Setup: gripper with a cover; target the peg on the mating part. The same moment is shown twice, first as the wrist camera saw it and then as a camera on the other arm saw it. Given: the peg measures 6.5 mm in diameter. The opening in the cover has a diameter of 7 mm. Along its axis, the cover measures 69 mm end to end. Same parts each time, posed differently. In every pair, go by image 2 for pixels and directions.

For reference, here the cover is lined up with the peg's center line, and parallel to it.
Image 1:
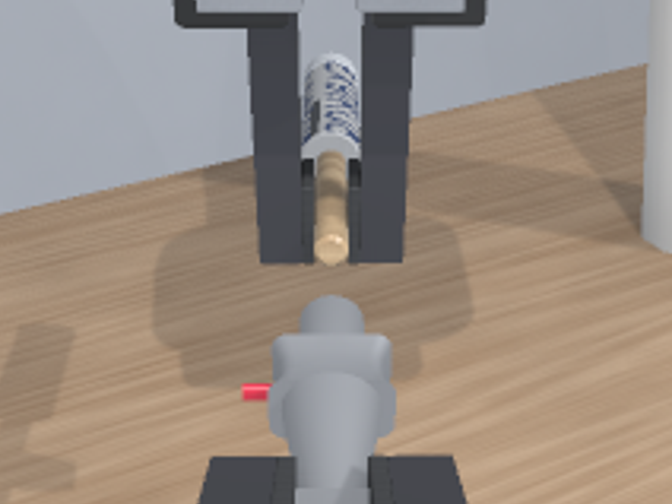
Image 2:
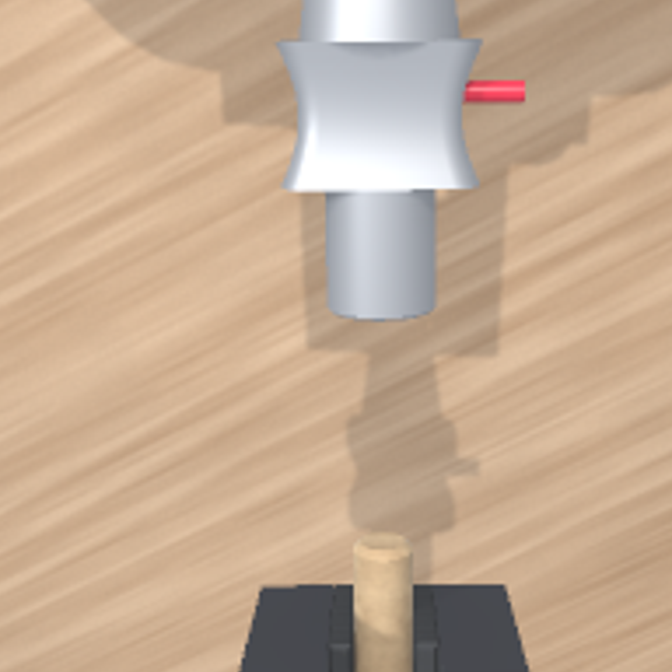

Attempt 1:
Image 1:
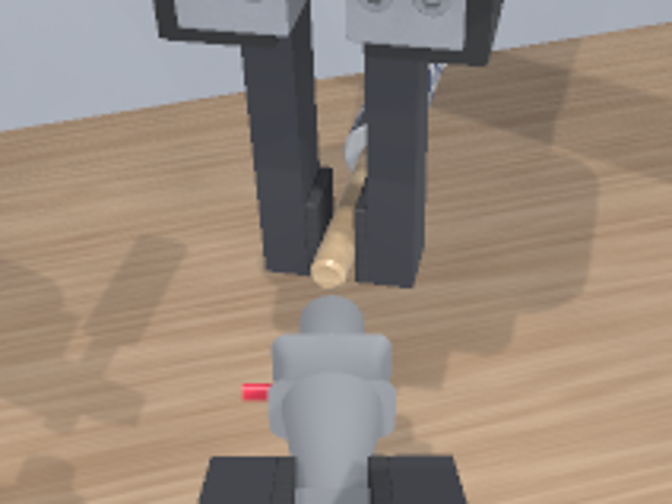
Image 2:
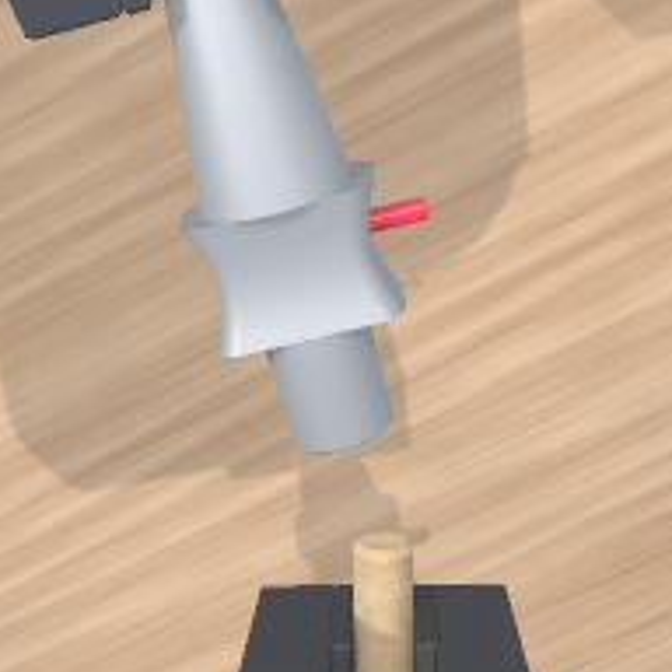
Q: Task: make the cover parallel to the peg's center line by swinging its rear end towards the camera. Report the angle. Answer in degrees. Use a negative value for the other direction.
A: -7

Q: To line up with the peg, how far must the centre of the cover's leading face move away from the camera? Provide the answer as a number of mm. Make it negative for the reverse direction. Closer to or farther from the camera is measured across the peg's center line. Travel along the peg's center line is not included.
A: 0.4

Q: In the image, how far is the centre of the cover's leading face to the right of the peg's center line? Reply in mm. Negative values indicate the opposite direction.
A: -3.9

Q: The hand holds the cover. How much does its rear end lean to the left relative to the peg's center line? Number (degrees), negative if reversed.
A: 13
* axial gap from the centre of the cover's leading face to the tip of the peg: 13.0 mm

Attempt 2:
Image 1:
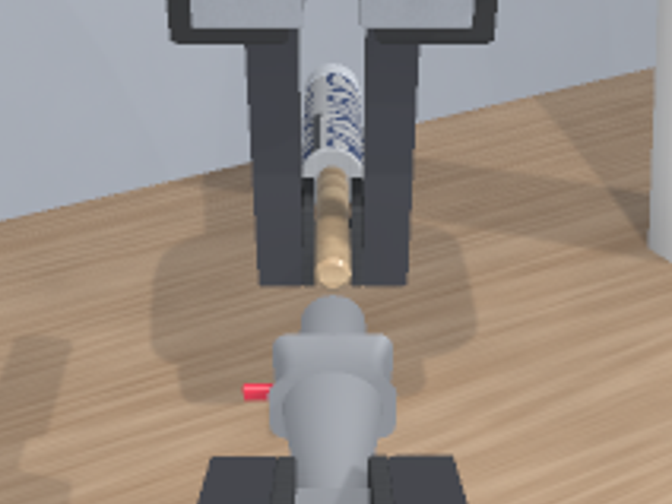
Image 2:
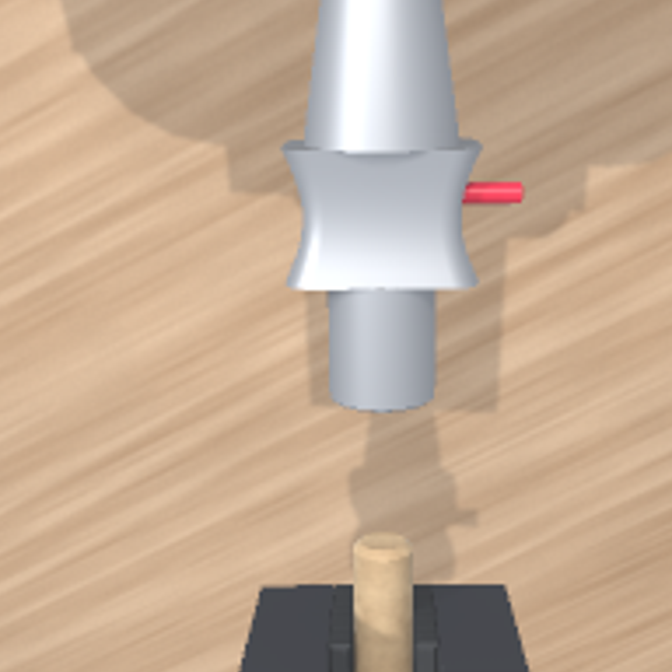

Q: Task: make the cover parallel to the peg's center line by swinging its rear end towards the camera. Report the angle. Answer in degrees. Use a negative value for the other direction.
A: 0

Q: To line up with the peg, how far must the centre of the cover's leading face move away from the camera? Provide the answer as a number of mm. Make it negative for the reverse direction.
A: 0.0

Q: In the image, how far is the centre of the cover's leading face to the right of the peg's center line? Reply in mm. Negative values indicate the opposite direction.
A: 0.0

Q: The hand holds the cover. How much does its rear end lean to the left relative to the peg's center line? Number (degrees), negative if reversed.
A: 0
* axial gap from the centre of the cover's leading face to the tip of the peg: 16.2 mm

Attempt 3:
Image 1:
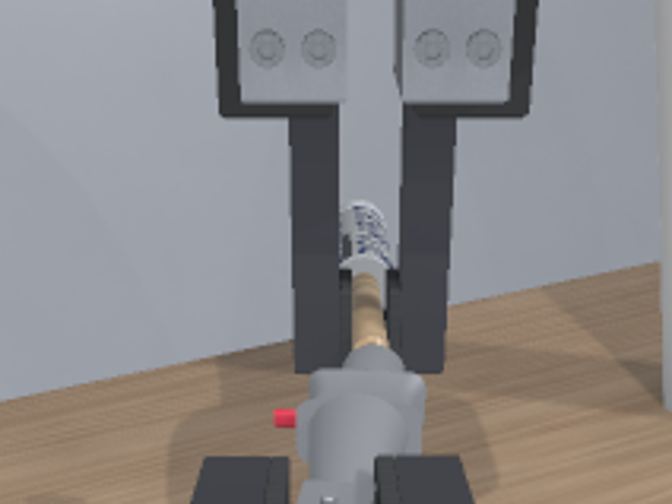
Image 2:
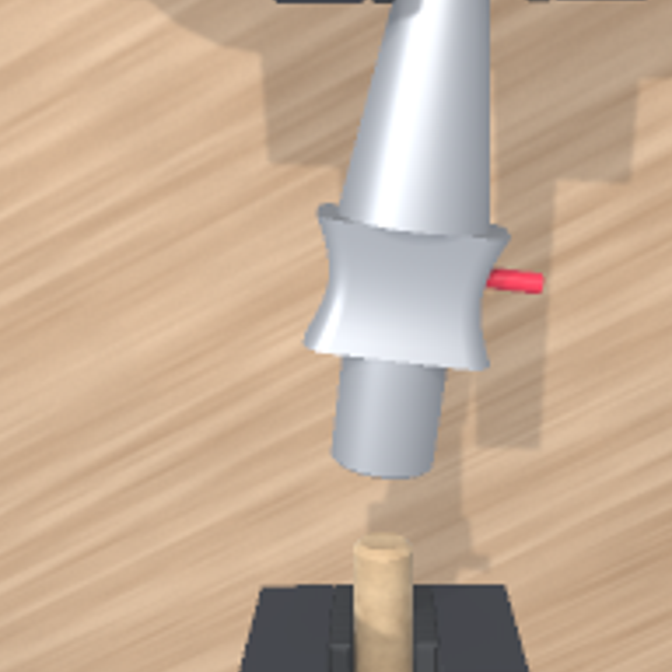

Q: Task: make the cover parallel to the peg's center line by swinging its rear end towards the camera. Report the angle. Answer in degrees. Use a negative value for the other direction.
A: 1

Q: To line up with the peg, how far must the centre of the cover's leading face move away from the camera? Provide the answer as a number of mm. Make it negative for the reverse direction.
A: 0.1

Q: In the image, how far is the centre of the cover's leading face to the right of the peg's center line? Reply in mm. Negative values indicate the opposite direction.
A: -0.1

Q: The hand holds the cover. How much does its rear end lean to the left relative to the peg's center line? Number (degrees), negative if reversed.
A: -7
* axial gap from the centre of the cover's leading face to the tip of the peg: 9.2 mm

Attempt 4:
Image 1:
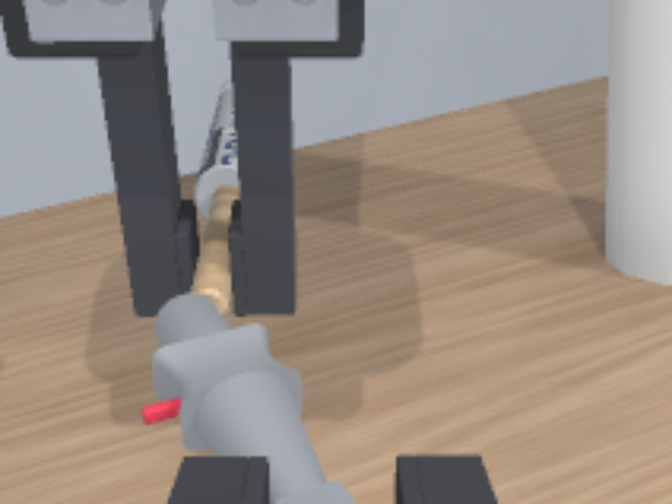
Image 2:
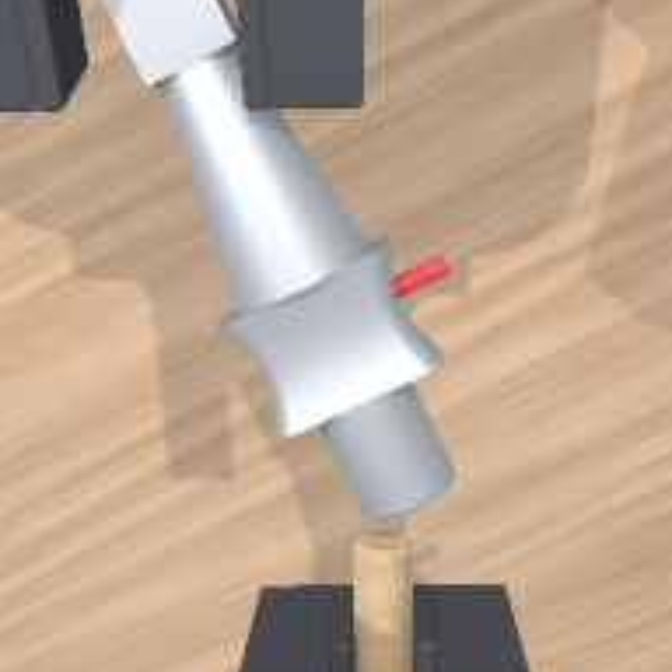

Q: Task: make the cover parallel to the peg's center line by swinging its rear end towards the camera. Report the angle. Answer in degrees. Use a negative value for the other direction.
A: 4

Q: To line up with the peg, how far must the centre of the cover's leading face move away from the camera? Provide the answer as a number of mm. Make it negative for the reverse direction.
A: 0.6

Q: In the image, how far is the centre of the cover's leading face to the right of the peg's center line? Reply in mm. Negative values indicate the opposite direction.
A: 3.0

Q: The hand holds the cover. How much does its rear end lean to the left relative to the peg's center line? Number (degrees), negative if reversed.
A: 25
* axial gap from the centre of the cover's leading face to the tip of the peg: 5.5 mm

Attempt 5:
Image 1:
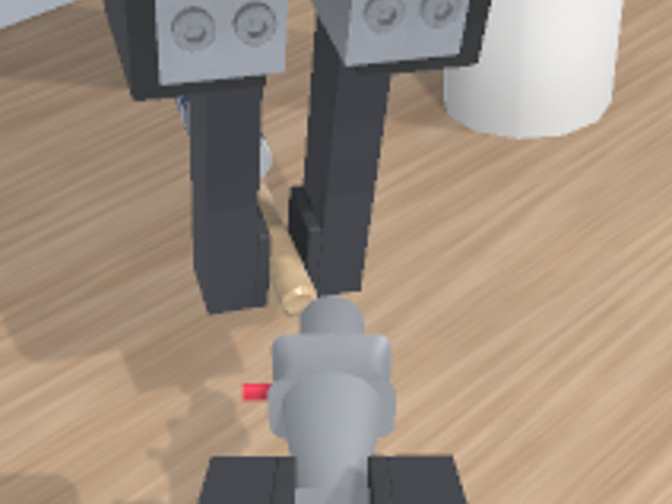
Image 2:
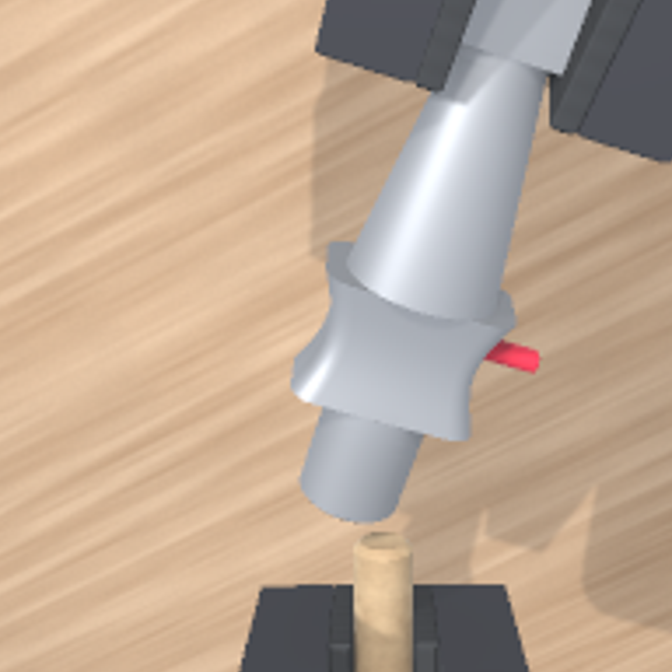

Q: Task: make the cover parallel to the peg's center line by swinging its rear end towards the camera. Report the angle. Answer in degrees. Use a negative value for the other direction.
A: -11

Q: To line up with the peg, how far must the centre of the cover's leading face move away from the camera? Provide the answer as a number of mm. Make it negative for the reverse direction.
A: 0.0

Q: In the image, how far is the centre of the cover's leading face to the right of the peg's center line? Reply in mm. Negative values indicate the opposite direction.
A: -3.7

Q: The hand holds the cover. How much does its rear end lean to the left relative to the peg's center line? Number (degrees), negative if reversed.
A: -17
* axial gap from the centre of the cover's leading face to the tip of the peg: 5.5 mm
